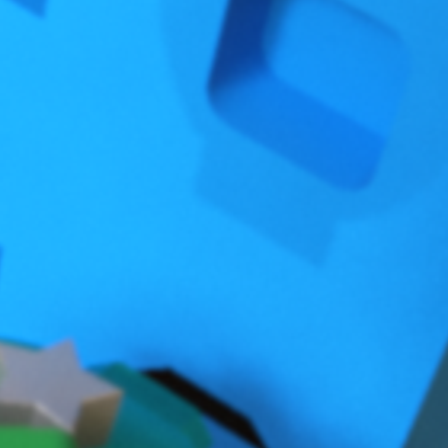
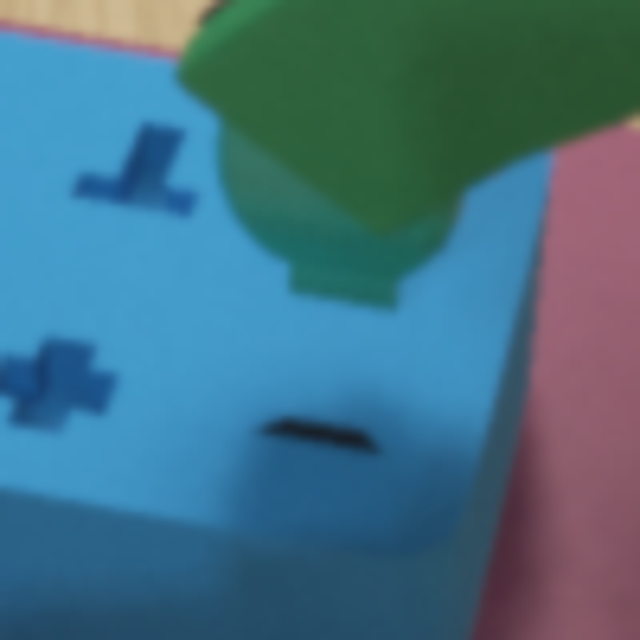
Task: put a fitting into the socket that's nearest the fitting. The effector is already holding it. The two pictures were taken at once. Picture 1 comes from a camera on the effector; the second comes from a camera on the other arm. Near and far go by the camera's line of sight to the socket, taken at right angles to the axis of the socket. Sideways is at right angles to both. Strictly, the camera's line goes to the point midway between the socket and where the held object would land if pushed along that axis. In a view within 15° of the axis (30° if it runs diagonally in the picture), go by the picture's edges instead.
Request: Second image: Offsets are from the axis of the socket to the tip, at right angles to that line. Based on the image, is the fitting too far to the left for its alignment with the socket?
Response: No

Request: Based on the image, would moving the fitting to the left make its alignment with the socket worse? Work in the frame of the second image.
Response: No

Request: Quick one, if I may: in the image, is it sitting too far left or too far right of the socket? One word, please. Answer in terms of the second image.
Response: right

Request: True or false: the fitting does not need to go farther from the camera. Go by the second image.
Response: True

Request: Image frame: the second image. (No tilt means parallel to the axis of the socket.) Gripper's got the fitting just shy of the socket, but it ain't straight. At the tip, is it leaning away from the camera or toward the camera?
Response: Toward
